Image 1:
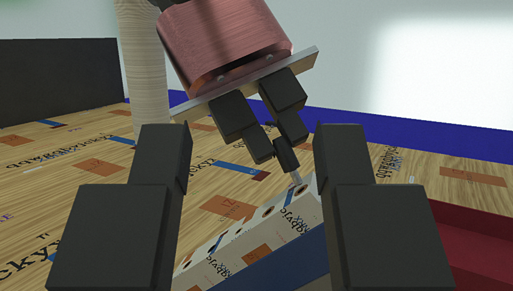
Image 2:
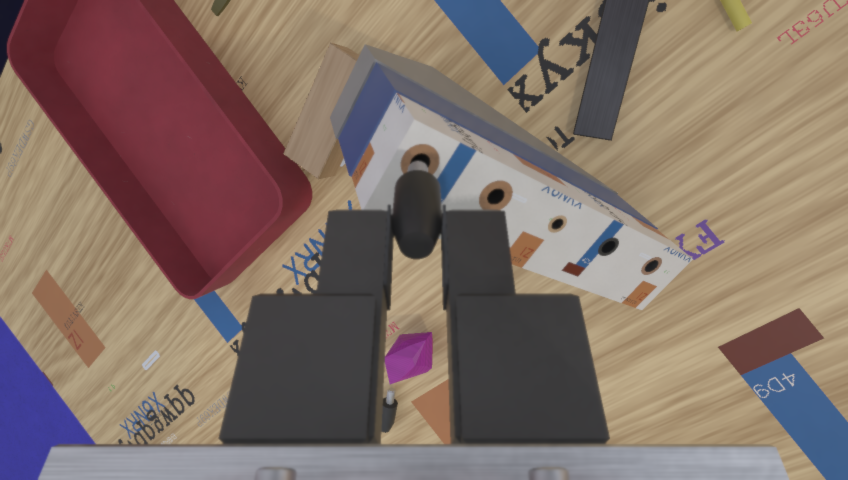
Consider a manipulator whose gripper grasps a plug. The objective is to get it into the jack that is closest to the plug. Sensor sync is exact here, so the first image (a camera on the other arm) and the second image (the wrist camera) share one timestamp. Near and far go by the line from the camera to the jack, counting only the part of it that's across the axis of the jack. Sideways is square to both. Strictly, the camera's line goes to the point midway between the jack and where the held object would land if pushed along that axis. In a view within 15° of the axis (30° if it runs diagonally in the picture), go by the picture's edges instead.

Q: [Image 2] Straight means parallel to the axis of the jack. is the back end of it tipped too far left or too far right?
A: left
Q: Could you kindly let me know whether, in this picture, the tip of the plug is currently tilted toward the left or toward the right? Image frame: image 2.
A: The tip is tilted toward the right.
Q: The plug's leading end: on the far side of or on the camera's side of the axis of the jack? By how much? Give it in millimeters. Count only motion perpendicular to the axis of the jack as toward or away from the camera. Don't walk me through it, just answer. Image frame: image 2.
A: 0.9 mm to the camera's side
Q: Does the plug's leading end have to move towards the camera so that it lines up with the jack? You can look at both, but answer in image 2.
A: no
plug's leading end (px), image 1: (299, 184)
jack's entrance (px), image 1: (301, 190)
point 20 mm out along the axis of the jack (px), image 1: (281, 167)
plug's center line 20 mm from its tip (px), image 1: (286, 156)
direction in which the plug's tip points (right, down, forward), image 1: [0.43, 0.90, 0.04]
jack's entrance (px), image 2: (420, 162)
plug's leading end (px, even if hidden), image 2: (417, 168)
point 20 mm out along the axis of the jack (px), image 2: (441, 199)
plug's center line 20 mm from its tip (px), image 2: (417, 210)
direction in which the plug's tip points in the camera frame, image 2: [0.00, -0.62, 0.79]
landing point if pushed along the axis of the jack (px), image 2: (414, 163)
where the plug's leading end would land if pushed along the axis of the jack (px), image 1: (302, 188)
